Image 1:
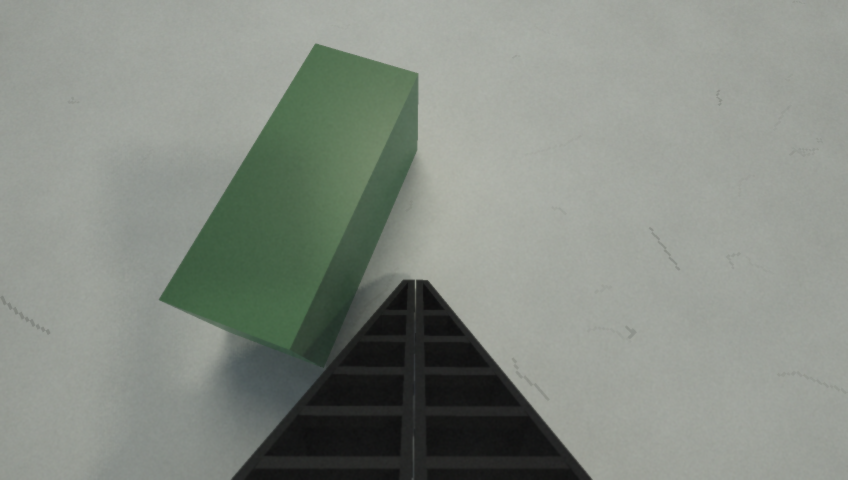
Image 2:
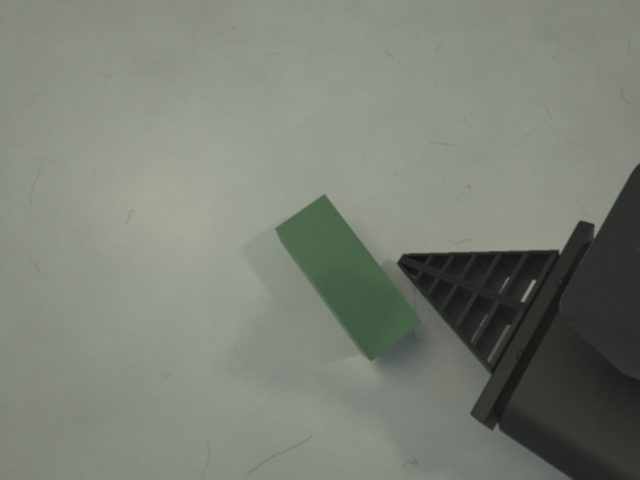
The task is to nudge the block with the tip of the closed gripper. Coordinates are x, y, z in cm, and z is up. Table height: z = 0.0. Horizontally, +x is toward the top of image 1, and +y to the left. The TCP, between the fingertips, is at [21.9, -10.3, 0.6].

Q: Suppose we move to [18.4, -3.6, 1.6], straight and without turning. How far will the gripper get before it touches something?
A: About 1.6 cm
